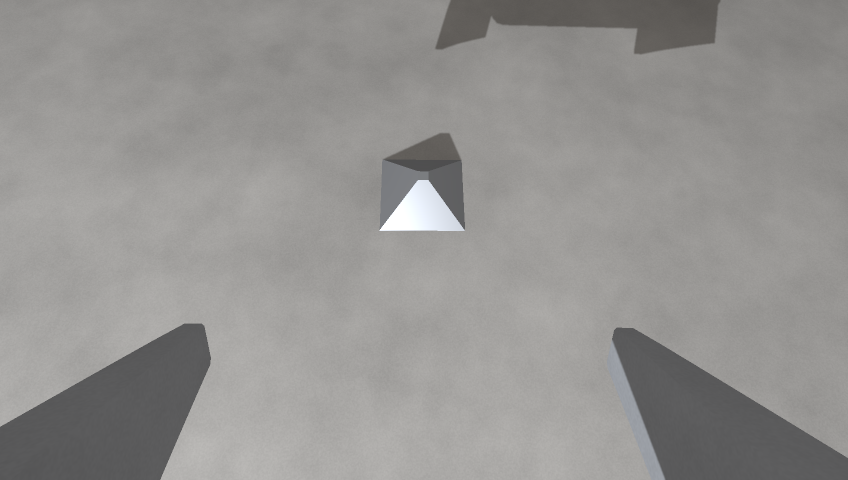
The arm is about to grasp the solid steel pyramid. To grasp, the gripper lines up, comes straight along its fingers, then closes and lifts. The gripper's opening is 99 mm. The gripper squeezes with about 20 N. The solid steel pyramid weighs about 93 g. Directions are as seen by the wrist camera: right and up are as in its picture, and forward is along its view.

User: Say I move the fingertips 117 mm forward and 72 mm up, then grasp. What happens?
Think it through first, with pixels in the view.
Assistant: Open fingertips: [317, 145] and [516, 149]
Their height above the table: 20 mm
Way in: clear.
Between the pads: nothing. They close 4 mm to the side of it.
Answer: The fingers miss it, and close on air.

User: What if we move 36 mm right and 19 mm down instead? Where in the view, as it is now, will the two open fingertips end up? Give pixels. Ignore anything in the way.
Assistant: [354, 418] and [754, 421]

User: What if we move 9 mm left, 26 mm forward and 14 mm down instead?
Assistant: [217, 370] and [545, 373]

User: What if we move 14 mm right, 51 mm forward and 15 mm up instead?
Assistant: [313, 267] and [591, 271]

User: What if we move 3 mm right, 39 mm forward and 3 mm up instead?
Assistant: [273, 306] and [572, 309]

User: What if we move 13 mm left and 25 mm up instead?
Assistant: [155, 238] and [559, 244]

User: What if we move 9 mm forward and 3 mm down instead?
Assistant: [224, 343] and [596, 347]

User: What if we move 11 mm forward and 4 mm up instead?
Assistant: [227, 317] and [593, 321]
